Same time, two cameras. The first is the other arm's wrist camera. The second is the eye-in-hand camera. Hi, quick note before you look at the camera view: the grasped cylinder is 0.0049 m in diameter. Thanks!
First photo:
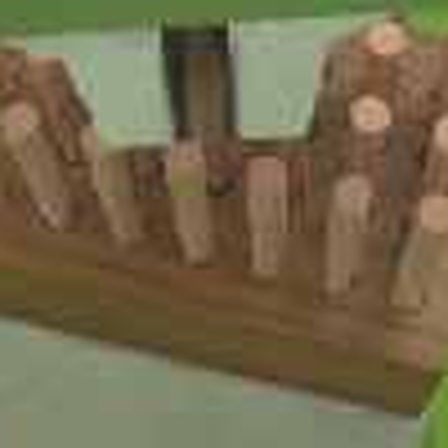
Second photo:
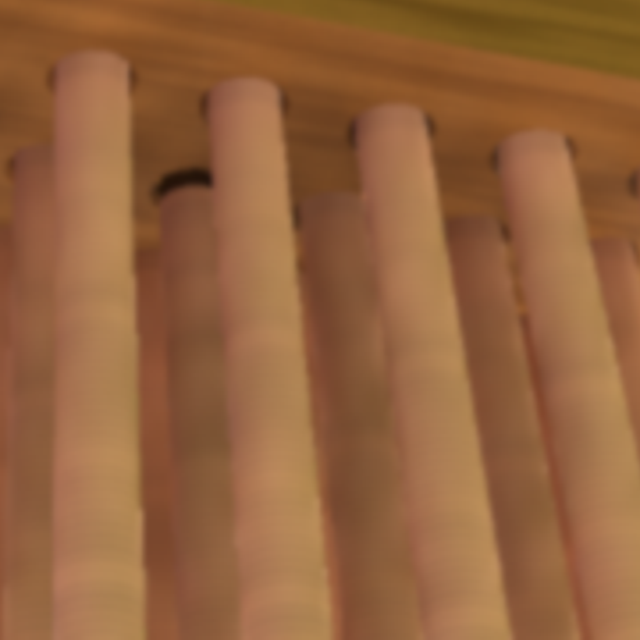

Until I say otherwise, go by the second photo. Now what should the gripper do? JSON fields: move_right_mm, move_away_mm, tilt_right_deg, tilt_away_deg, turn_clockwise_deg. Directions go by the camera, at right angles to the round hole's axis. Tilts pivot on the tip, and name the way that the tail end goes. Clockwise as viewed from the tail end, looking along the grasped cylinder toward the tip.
{"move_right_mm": 0.0, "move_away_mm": -0.1, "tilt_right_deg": 0, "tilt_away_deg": 0, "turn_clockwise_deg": 0}
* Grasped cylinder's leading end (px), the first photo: [215, 175]
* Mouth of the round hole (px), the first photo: [215, 178]
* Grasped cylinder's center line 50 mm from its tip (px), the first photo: [198, 34]
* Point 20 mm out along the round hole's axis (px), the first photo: [209, 129]
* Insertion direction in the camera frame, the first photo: [0.19, 0.33, 0.92]
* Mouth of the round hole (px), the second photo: [192, 192]
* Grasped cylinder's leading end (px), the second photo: [193, 206]
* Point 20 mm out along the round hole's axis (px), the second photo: [208, 459]
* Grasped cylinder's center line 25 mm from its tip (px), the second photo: [213, 552]
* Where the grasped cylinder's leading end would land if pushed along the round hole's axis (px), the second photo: [192, 193]
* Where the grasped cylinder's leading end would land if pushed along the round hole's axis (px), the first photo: [215, 177]
